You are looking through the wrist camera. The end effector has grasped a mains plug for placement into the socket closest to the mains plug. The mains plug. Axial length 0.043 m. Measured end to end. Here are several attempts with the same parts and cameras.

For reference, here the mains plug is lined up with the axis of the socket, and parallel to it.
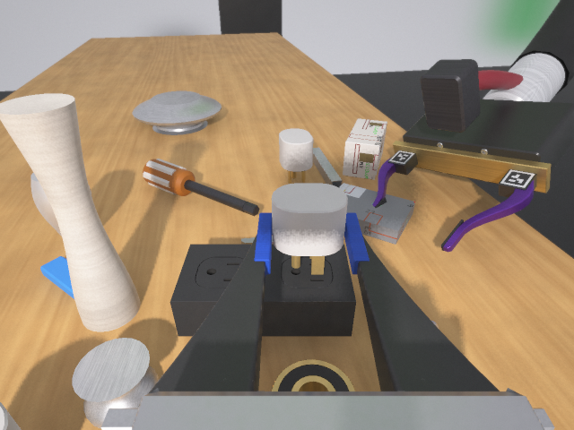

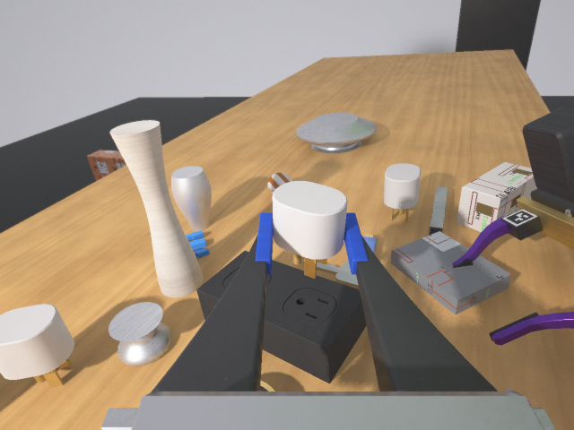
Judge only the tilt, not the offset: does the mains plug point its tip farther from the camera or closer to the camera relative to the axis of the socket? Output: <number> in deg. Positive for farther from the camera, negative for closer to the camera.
3
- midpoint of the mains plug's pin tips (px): [306, 266]
